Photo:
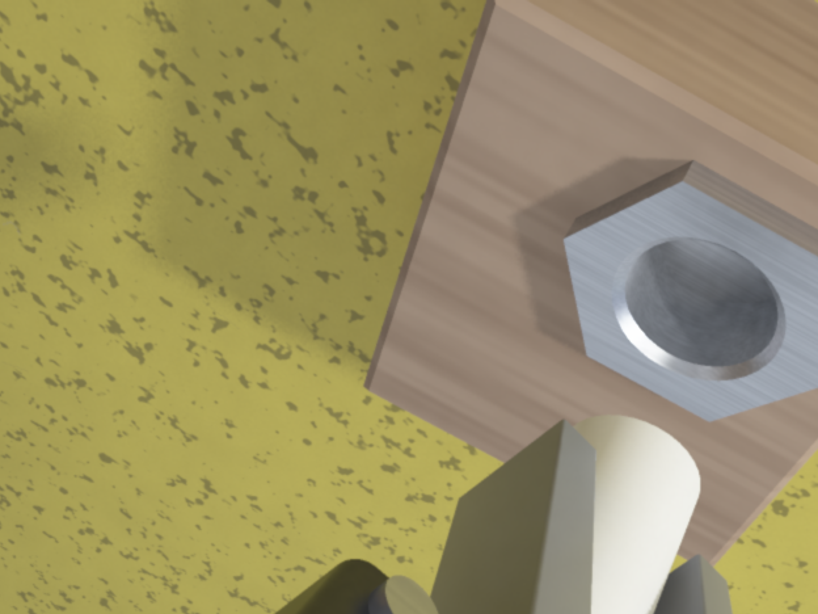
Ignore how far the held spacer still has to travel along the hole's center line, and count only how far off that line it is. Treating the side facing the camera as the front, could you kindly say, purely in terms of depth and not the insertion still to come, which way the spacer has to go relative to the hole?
Toward the front

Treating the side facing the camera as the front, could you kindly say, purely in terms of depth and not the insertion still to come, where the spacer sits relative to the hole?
Behind it

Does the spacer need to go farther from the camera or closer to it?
Closer to the camera, by 1.4 mm.

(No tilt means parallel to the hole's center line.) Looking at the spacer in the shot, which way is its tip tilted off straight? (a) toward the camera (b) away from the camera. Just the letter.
b
